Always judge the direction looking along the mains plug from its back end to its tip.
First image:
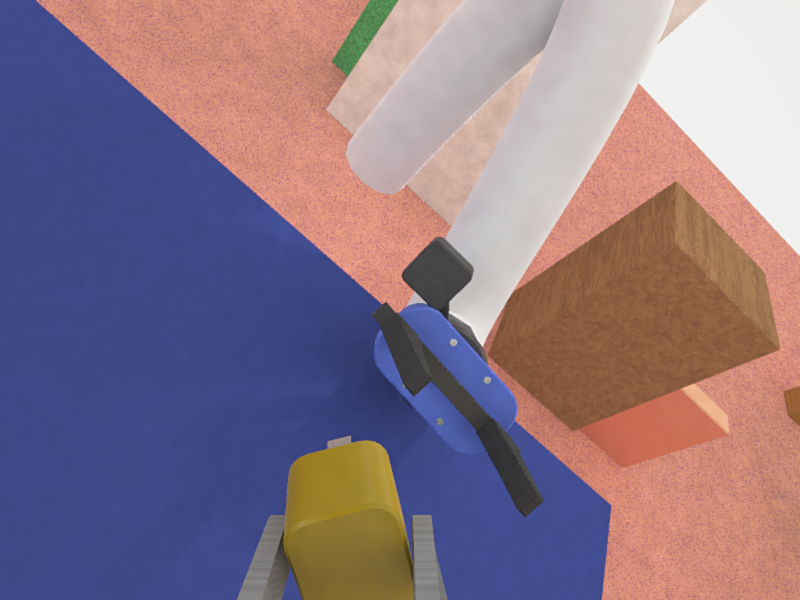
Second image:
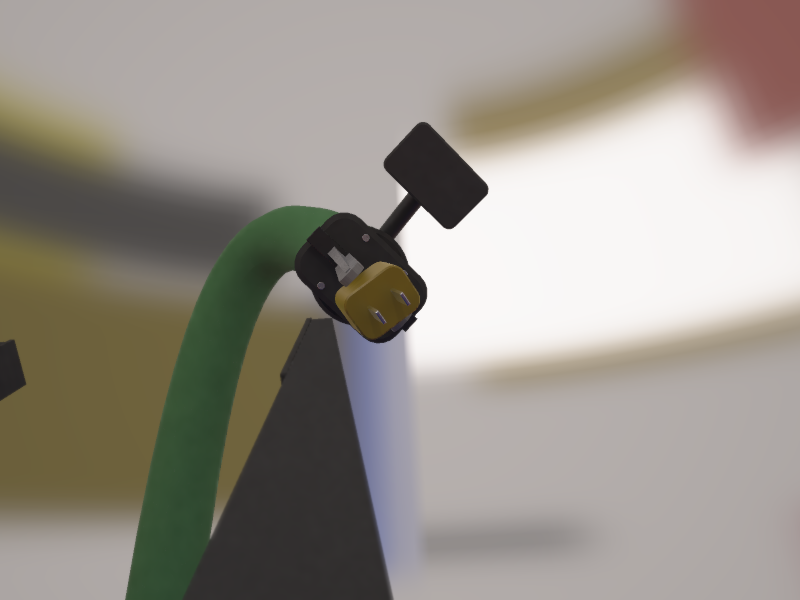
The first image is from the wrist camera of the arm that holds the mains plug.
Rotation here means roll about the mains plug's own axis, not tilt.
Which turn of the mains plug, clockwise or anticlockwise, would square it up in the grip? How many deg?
clockwise, 11 degrees
